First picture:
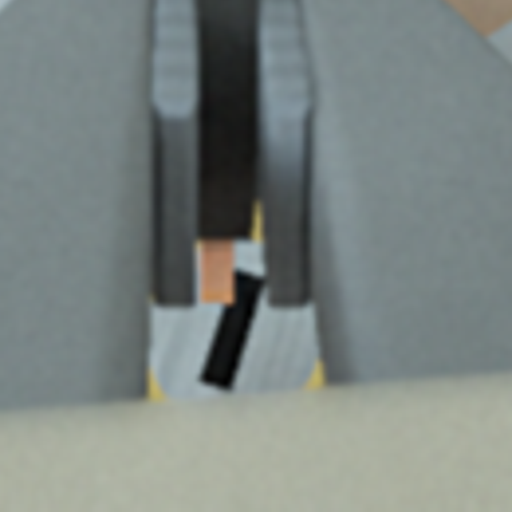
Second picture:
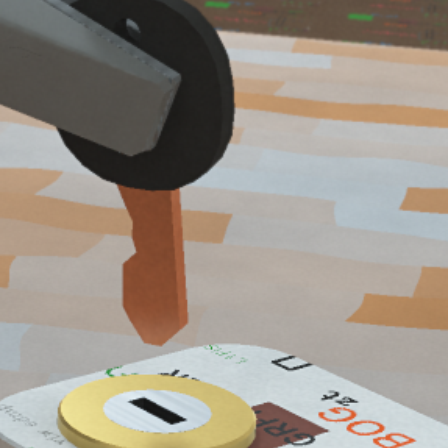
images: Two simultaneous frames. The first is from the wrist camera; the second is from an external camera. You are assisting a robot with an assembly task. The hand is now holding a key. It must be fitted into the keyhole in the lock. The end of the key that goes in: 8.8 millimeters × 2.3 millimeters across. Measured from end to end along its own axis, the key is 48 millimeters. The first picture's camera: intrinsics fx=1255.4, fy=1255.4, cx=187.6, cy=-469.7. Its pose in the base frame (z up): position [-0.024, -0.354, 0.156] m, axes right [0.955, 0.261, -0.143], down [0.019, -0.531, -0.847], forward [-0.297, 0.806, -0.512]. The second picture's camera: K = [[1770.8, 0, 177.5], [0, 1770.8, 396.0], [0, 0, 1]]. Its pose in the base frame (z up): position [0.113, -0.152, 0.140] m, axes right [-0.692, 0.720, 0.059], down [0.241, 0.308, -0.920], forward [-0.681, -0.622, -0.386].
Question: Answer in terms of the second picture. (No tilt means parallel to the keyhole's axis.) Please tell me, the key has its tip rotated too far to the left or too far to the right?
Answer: Too far to the right.
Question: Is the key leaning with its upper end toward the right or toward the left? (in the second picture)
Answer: Its upper end is leaning toward the left.
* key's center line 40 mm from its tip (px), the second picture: [135, 54]
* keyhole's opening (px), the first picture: [233, 328]
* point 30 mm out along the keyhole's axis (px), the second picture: [170, 200]
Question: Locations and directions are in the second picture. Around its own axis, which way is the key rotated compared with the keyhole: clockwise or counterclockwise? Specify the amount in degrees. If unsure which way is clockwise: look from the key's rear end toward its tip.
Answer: counterclockwise, 21°
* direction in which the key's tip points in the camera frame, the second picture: [0.06, 0.88, 0.47]
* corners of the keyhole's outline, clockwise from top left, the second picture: [127, 401], [143, 397], [188, 420], [171, 425]
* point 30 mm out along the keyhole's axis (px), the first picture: [181, 110]
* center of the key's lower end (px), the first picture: [214, 274]
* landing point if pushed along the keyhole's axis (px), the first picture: [230, 339]
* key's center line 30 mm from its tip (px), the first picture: [220, 51]
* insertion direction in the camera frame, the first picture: [0.14, 0.85, 0.51]
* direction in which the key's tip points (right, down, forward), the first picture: [0.00, 0.82, 0.57]
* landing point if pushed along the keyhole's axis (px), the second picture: [152, 408]
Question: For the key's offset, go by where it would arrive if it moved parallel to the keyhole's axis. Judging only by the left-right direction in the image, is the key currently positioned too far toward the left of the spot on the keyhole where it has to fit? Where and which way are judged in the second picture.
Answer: Yes
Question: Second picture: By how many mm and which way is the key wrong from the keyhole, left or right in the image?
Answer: 1 mm left
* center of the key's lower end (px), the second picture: [156, 341]
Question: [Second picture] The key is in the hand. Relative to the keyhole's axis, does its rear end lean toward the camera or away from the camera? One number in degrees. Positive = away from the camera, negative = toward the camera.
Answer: -6
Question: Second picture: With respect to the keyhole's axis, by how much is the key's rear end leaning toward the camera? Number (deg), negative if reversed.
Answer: +6
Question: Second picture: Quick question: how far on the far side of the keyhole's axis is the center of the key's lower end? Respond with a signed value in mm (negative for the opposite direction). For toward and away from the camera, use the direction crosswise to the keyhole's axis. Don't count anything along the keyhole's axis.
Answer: +1
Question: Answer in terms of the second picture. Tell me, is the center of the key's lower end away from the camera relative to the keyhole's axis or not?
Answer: yes
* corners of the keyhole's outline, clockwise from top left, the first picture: [235, 267], [267, 277], [231, 394], [197, 382]
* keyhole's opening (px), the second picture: [157, 411]
